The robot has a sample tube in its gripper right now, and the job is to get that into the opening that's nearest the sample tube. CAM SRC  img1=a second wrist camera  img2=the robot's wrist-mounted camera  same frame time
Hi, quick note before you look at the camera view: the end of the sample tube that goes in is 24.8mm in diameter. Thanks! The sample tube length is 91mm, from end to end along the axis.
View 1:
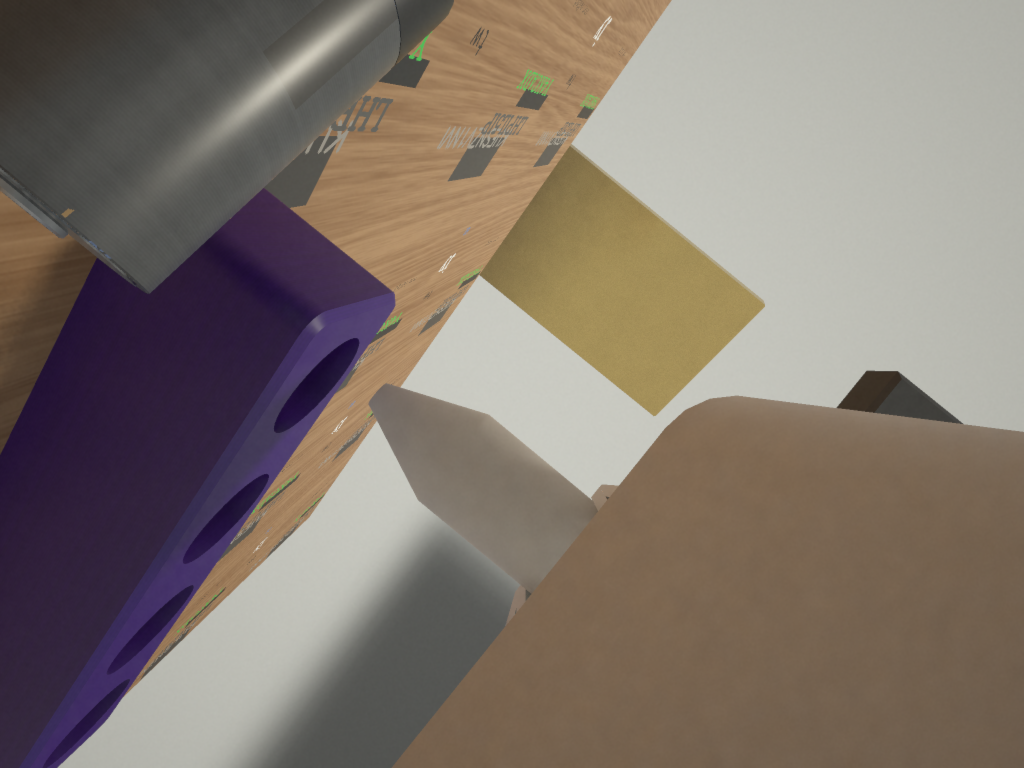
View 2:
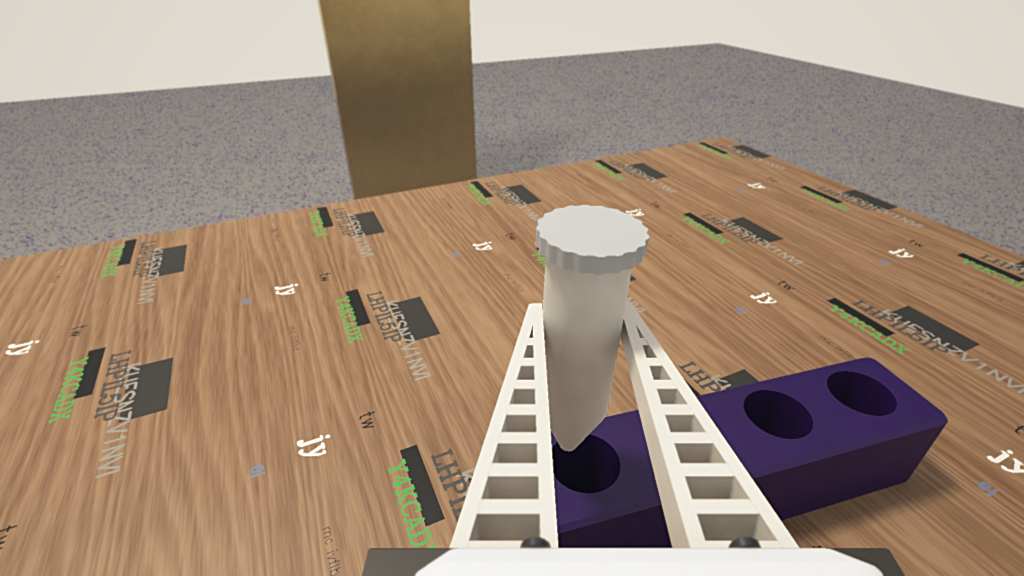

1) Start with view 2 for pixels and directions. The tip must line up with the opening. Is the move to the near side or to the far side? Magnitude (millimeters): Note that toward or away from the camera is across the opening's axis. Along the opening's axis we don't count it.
3 mm to the far side
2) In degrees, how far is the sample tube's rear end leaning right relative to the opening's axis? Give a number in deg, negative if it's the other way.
0.8
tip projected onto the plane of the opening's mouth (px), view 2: [566, 464]
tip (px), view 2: [567, 444]
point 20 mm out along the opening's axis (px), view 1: [386, 440]
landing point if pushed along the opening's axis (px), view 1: [336, 360]
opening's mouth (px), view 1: [318, 385]
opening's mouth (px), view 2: [584, 461]
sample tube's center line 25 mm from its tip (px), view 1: [462, 464]
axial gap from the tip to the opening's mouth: 12 mm
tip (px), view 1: [377, 393]
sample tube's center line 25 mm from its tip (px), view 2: [573, 397]
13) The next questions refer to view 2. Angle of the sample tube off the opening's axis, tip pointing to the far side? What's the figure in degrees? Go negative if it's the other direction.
-0.2
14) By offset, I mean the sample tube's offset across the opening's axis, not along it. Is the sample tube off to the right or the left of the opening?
It's off to the left.
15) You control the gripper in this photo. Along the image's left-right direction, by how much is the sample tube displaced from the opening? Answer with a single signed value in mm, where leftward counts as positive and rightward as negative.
+7 mm
